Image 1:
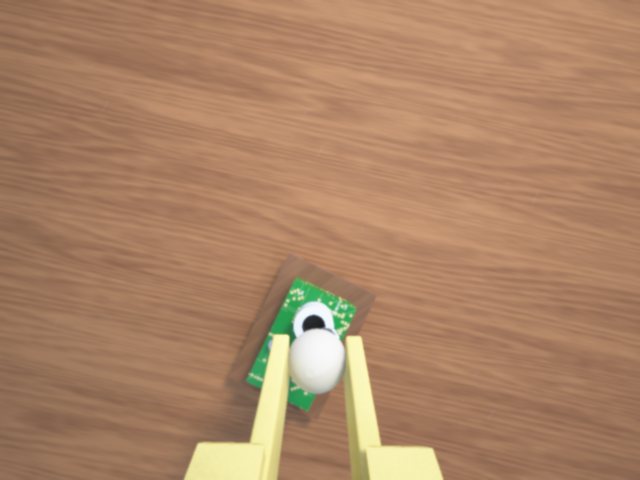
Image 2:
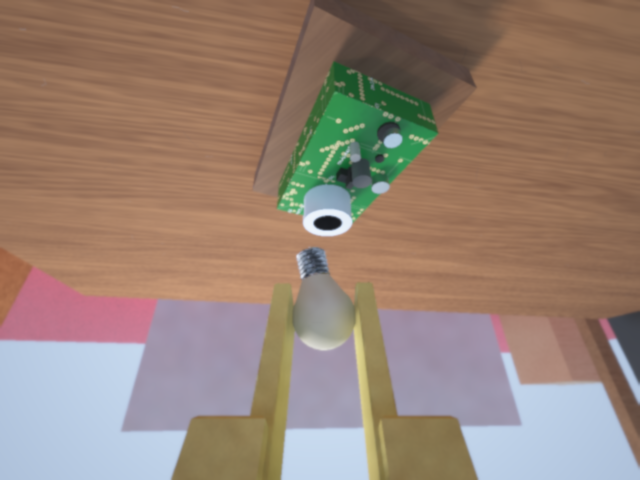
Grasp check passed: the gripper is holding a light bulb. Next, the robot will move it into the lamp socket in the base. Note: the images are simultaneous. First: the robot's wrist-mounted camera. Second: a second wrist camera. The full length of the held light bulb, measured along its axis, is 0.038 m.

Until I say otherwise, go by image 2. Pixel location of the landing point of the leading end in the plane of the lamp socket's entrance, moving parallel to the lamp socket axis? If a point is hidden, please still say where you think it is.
[311, 221]
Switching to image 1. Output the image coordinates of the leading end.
[328, 339]
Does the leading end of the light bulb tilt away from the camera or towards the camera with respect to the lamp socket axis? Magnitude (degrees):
0.7° away
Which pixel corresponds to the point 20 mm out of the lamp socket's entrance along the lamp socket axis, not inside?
[312, 338]
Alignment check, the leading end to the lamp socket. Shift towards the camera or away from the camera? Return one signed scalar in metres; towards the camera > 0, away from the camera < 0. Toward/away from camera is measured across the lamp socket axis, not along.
0.0019
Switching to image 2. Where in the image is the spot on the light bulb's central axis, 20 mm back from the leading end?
[320, 299]
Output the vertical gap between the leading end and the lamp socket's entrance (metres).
0.0156
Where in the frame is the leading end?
[310, 253]
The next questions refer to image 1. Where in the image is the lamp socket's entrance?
[313, 326]
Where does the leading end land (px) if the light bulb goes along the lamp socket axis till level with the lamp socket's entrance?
[327, 329]
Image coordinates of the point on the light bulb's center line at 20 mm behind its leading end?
[319, 354]
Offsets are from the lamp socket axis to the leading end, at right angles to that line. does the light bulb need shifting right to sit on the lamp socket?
no
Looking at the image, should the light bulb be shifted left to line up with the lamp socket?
Yes
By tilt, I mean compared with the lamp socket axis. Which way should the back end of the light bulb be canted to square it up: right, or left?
It should be canted right.
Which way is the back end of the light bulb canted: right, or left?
It's canted left.
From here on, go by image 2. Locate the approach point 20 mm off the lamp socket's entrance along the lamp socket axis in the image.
[328, 264]
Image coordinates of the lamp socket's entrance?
[327, 223]
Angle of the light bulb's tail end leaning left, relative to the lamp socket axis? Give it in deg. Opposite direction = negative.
-11.4
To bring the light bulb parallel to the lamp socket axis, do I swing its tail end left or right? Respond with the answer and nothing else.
Left
